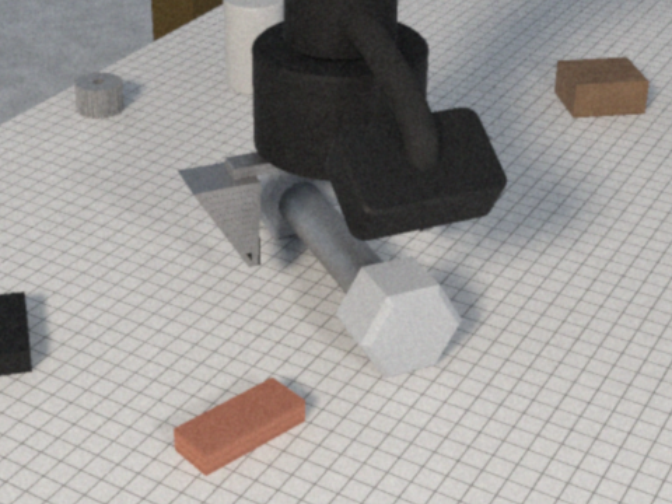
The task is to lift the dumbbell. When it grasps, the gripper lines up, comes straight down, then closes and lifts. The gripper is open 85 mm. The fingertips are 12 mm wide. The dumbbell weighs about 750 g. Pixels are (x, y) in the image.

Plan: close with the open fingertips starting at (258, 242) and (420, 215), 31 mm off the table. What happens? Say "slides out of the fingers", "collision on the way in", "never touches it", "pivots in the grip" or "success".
slides out of the fingers
